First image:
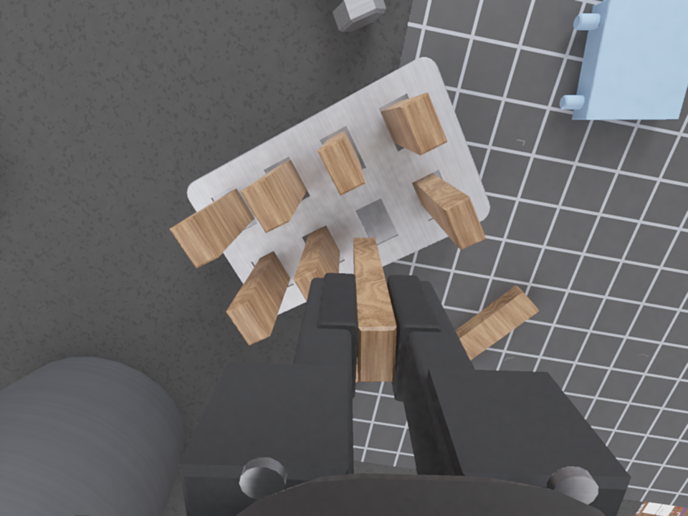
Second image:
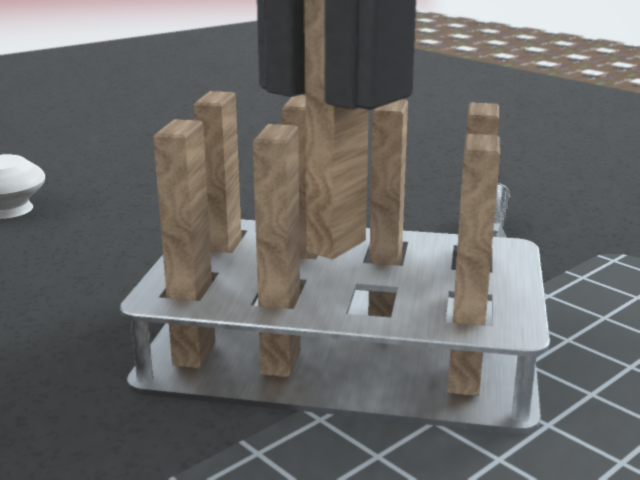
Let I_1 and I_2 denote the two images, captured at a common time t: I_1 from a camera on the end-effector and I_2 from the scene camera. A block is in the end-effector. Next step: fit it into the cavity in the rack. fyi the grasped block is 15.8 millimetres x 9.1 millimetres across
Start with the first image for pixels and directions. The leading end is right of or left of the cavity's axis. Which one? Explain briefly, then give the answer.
Leading end at (364,254), cavity at (377,223)
Gap along the axis ≈ 18.1 mm
Pushed straight in, it lands at (362,241)
Its miss has a component of 18.0 px left
Scale that way ≈ 2.16 px/mm
Offset = 18.0 / 2.16 = 8.3 mm
So: Left
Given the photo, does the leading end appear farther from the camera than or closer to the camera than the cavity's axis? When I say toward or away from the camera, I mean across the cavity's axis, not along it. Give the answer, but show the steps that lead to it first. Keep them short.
The first image: leading end at (364,254), cavity at (377,223)
The second image: leading end at (336,247), cavity at (372,299)
Let g be the gap along the axis, d the offset away from the first image's camera, and s the offset to the right in the first image
s ≈ -8.4 mm
In the first image it looks 11.3 mm out along the axis: 0.27 g + 0.96 d + 0.09 s = 11.3
In the second image it looks 14.3 mm out along the axis: 0.89 g - 0.43 d - 0.17 s = 14.3
Solving: g = 18.1 mm, d = 7.5 mm
So: Farther
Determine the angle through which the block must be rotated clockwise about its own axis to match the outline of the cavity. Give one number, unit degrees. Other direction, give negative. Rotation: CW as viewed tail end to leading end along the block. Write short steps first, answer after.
Across its leading end, its midline runs from (355,254) to (373,254)
Matched to the cavity, that would run from (355,258) to (372,250)
So it's rolled about 26° clockwise
So: -26
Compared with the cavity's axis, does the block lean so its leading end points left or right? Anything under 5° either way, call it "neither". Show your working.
Leading end at (364,254)
50 mm back along its center line: (371,310)
If it were straight, that would be at (371,310)
The difference has a component of 0.0 px right
At about 3.32 px/mm, that's 0.0 / 3.32 = 0.0 mm
Its tail end leans asin(0.0 / 50) = 0° that way
So: neither
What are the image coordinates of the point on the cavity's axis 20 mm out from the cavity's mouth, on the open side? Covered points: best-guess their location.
(380,235)
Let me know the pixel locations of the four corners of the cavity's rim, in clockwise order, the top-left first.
(355,210), (380,198), (398,235), (373,247)
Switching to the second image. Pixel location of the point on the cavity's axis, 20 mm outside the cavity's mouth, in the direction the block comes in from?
(374,236)
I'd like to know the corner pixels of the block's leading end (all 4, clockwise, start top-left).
(310,252), (340,236), (362,242), (332,259)
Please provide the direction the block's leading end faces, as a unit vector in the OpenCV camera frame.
[0.00, 0.92, 0.40]
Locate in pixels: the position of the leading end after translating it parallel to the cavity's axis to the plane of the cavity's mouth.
(336,305)
